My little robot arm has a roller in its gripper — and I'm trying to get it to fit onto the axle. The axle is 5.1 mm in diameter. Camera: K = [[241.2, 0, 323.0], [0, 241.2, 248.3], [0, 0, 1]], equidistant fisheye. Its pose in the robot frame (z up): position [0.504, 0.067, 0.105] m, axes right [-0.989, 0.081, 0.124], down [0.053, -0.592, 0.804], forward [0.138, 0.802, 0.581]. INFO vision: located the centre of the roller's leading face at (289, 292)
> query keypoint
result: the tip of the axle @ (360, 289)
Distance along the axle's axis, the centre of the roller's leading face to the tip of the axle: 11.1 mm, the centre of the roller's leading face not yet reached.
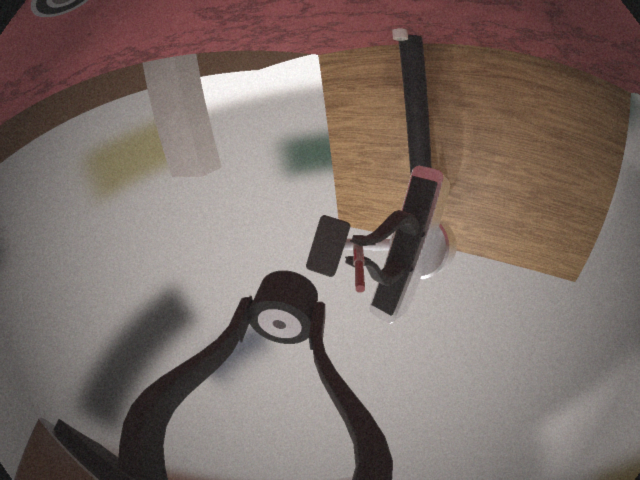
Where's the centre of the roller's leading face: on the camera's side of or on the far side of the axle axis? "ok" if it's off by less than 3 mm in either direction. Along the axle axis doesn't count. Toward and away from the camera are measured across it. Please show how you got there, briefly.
Leading end at (289, 292), axle at (360, 289)
Gap along the axis ≈ 11.1 mm
Pushed straight on, it lands at (293, 277)
Its miss has a component of 3.3 px towards the camera
Scale that way ≈ 1.5 px/mm
Offset = 3.3 / 1.5 = 2.2 mm
=> ok
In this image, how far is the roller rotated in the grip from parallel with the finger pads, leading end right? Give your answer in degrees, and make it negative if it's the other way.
1
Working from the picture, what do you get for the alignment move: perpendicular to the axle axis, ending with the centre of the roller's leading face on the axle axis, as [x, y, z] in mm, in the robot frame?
[-33.1, -0.6, 9.0]
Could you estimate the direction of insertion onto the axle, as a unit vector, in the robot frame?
[0.00, 1.00, 0.07]
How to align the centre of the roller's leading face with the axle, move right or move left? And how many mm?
right, 34.2 mm
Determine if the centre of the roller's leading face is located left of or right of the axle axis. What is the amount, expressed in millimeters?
left, 34.2 mm
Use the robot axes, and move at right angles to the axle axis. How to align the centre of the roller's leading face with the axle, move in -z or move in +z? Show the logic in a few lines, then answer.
Move right ≈ 34.2 mm, along [-0.98, -0.01, 0.20]
Move away from the camera ≈ 2.2 mm, along [0.20, -0.07, 0.98]
z: 34.2 × 0.2 + 2.2 × 0.98 = 9.0 mm
=> +z
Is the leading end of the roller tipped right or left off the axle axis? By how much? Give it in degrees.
right, 1°
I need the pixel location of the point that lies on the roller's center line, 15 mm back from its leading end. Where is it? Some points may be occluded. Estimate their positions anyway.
(281, 316)
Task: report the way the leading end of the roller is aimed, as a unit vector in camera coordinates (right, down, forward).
[0.10, -0.54, 0.84]
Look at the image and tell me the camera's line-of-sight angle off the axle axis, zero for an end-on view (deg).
42°
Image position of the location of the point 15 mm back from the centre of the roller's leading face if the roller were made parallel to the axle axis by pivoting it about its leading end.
(282, 316)
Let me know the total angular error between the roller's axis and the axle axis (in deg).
1°
